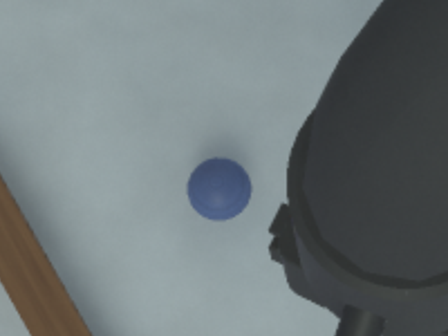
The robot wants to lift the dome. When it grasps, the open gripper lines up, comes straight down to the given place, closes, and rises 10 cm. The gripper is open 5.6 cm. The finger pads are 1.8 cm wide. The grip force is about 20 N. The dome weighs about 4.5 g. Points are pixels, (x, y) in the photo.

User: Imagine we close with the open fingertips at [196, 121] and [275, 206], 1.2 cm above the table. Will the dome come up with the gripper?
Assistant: No.
